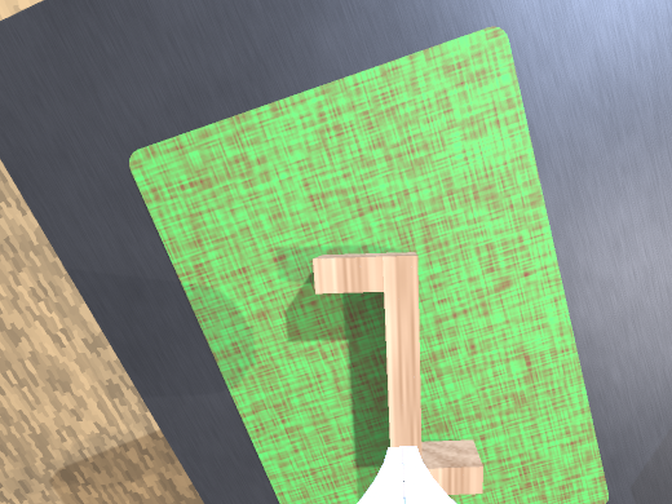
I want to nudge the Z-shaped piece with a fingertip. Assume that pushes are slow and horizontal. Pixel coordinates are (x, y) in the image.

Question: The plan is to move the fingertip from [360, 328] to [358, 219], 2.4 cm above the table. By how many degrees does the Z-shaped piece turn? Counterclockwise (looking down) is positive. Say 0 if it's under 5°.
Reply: -7
